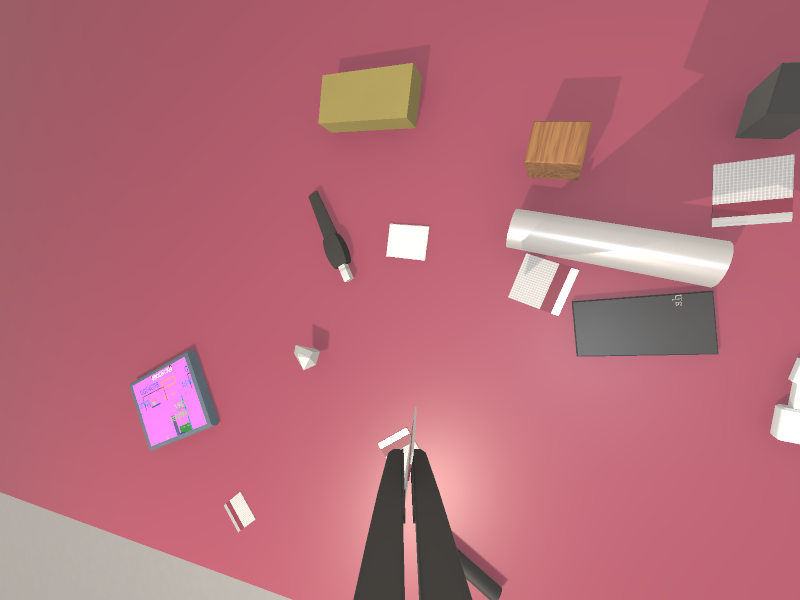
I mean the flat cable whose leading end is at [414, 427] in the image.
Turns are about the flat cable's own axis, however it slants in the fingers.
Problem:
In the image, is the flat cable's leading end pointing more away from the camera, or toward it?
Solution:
toward
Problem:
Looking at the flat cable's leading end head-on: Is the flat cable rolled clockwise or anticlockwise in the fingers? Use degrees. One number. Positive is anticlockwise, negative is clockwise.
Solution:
-5.6
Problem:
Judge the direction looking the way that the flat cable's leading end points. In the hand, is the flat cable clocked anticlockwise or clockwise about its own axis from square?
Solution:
anticlockwise
